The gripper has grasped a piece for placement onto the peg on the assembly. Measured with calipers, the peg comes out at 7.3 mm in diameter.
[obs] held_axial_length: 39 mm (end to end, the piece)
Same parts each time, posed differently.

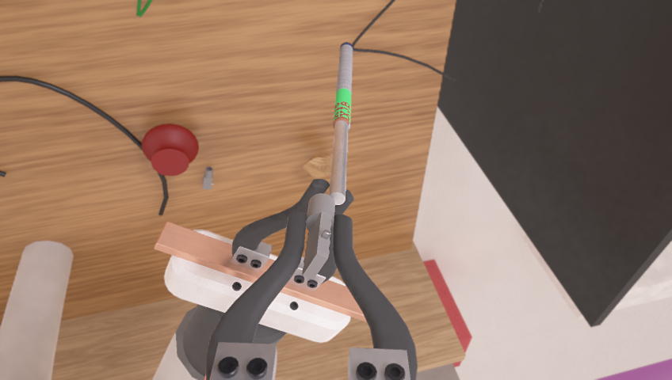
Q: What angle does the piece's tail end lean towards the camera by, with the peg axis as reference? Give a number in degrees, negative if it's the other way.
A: +6
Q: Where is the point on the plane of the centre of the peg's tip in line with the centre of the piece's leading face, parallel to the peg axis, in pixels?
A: [322, 201]

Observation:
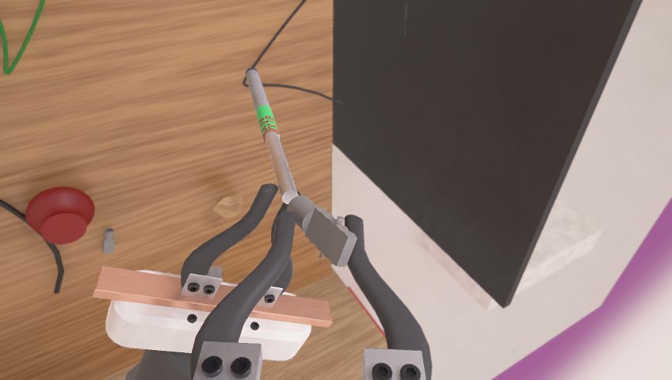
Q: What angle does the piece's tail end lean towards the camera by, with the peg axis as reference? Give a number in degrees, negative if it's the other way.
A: +3
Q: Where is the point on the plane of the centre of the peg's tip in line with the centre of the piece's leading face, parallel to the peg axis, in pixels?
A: [295, 197]

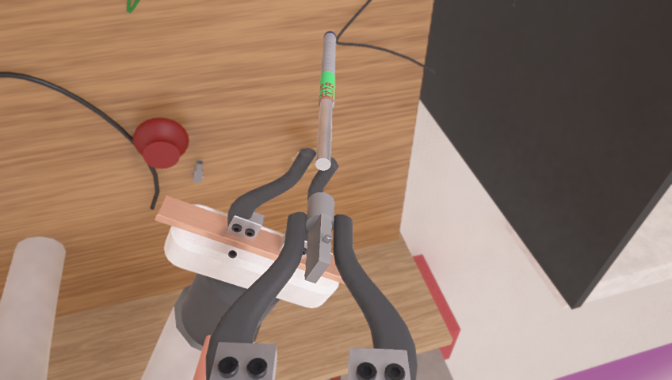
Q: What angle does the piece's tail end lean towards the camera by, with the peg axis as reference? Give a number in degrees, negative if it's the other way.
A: 0
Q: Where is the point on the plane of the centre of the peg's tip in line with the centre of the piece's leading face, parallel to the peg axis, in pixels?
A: [323, 164]
